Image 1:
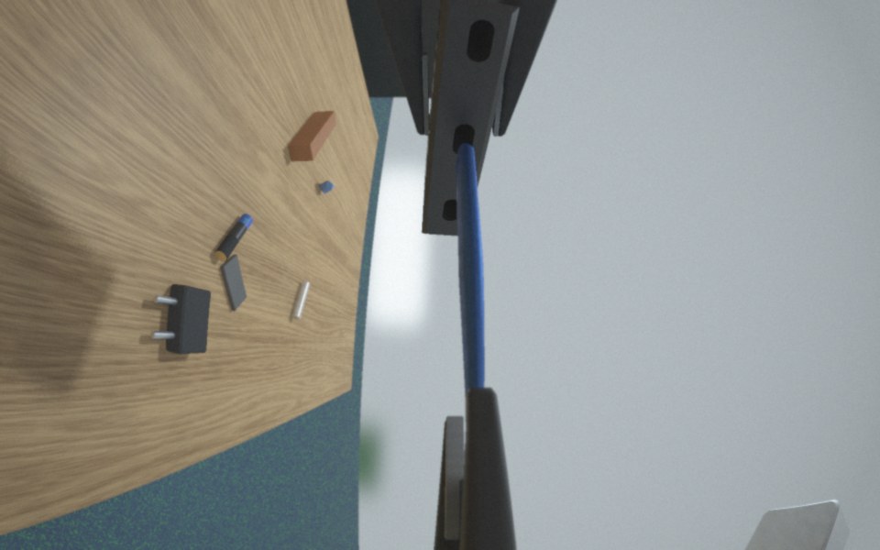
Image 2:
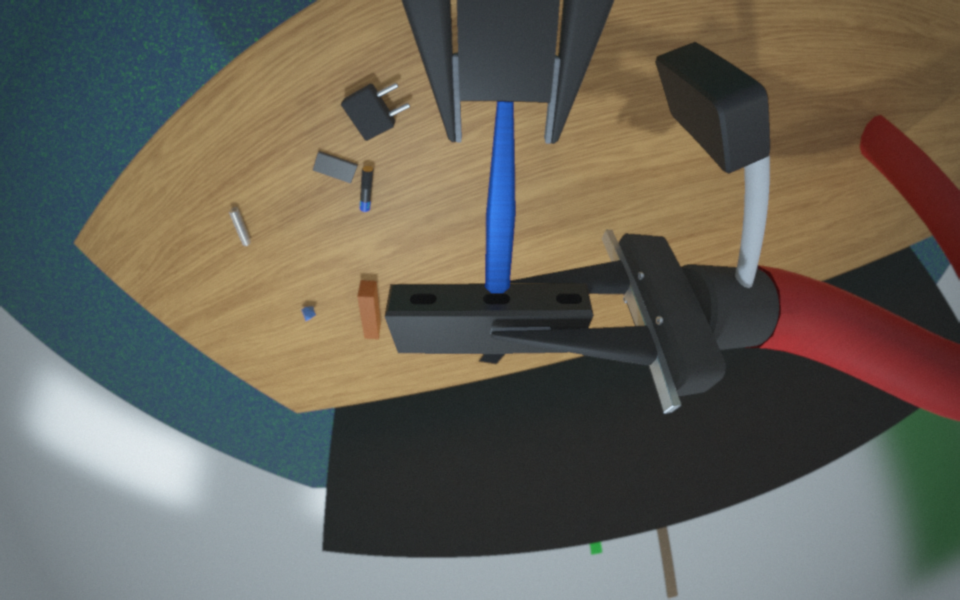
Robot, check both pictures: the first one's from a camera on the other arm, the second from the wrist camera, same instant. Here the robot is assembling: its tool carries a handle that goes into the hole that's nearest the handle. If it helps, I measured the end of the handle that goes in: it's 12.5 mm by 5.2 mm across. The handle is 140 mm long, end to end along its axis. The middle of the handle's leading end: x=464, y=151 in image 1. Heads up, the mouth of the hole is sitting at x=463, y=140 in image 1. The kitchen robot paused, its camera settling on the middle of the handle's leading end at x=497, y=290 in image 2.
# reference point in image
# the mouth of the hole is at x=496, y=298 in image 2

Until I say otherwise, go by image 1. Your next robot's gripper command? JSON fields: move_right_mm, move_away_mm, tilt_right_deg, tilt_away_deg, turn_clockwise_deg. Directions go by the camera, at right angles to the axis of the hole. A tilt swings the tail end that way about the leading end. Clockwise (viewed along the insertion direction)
{"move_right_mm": 0.0, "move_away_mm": 0.0, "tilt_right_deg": 0, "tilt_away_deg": 0, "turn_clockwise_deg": 0}

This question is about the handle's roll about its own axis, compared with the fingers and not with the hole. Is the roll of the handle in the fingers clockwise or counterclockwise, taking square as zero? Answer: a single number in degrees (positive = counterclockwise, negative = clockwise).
0
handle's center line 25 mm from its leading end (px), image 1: x=467, y=202
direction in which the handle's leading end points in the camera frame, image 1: [0.01, -0.85, 0.52]
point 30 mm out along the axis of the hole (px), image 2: x=498, y=259
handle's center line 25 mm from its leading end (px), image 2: x=498, y=256
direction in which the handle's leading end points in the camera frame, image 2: [0.00, 0.61, 0.79]
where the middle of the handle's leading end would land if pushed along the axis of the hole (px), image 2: x=496, y=298
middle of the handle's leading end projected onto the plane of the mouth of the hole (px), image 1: x=463, y=140
